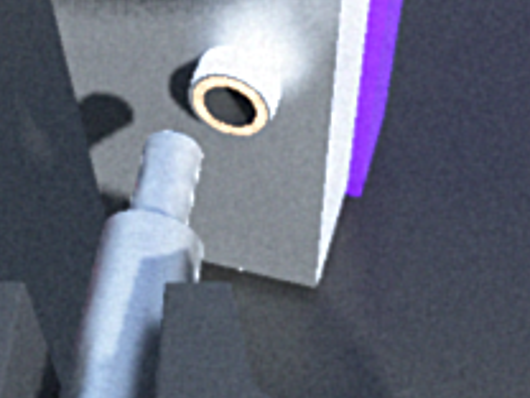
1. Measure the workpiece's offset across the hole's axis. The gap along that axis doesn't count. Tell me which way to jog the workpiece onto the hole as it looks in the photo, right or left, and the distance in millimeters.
Right, 3.6 millimeters

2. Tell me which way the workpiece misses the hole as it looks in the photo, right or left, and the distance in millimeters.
Left, 3.6 millimeters

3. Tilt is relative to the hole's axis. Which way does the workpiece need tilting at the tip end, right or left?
Right

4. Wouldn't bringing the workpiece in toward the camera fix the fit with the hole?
No

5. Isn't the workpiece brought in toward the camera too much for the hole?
Yes
